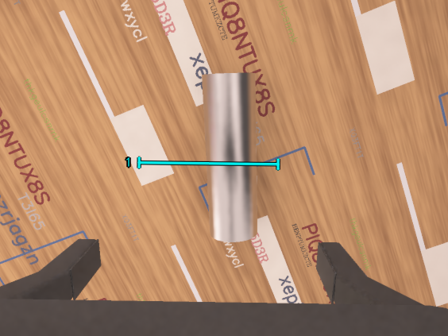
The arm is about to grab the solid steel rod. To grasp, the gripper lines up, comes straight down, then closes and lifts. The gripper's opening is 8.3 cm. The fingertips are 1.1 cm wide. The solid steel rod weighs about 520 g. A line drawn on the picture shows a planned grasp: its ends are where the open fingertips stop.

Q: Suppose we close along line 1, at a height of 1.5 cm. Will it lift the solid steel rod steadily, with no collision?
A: Yes
